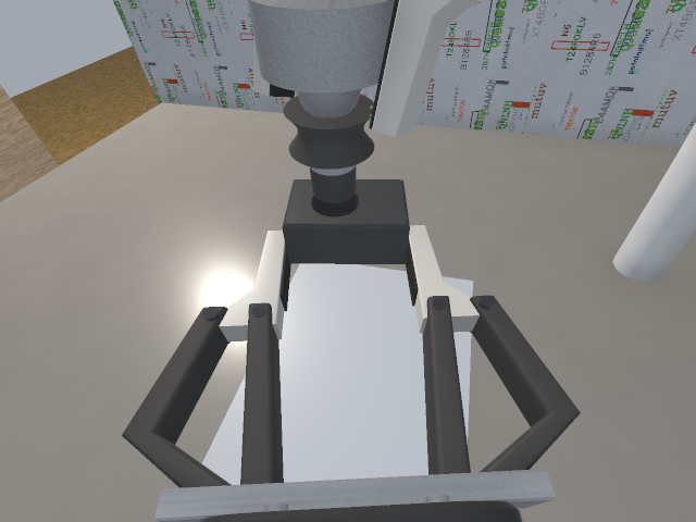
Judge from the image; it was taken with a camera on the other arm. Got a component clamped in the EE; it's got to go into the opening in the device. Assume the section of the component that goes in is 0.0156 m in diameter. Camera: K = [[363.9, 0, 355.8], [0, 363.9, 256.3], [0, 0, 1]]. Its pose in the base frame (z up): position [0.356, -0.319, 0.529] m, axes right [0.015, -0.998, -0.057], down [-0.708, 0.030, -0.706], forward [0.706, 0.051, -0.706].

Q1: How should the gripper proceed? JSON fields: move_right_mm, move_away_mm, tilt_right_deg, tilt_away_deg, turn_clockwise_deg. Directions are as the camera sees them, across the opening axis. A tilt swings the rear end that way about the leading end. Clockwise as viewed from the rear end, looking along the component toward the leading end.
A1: {"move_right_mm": 0.1, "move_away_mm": 0.0, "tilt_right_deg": 0, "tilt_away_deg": 0, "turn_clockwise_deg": 0}
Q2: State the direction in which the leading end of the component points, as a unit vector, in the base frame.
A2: [0.01, 0.05, -1.00]
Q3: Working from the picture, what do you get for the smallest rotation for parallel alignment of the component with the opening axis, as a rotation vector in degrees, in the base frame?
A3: [0, 0, 0]
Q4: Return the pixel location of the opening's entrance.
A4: (335, 201)
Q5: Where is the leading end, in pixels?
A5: (334, 190)
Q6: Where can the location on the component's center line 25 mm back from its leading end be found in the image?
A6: (330, 122)
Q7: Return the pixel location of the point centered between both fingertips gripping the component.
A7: (327, 111)
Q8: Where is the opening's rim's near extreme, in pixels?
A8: (336, 216)
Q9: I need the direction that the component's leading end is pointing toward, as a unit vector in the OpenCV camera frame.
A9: [0.00, 0.70, 0.71]
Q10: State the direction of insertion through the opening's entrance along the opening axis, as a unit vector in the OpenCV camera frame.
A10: [0.01, 0.70, 0.71]
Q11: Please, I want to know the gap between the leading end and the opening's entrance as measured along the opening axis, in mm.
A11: 4.8
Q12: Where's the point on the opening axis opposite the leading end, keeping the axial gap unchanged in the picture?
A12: (334, 190)
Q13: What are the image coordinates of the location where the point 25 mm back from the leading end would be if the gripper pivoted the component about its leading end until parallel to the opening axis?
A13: (330, 122)
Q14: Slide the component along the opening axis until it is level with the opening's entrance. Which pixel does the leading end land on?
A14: (335, 201)
